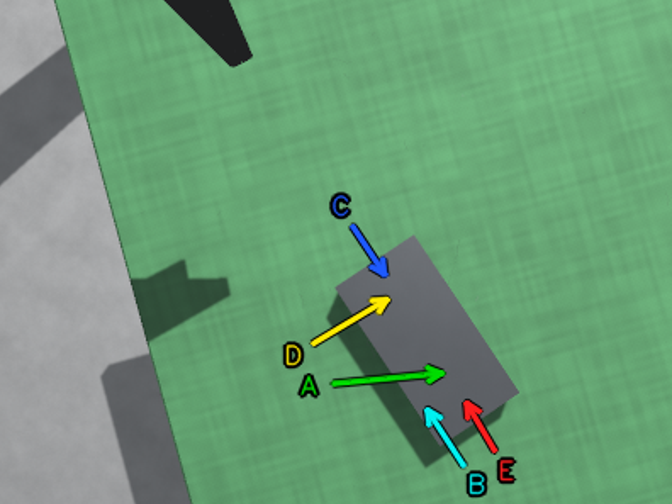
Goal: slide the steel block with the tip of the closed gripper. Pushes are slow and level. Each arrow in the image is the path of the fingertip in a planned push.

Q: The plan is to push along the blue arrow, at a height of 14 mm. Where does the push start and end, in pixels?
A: From (352, 226) to (384, 274)

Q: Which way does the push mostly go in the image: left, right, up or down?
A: down

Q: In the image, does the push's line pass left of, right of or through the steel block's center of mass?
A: Through it

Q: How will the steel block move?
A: It slides along with almost no turn.
